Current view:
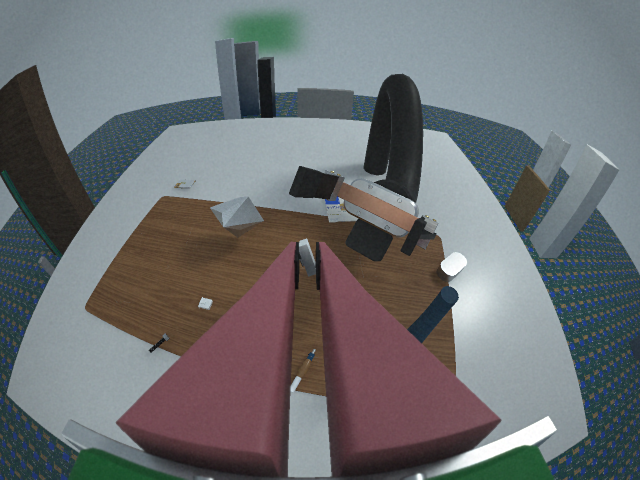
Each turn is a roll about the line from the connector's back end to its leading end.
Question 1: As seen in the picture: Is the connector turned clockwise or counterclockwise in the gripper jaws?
Counterclockwise

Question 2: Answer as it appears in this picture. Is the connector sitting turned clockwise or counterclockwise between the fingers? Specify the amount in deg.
19° counterclockwise
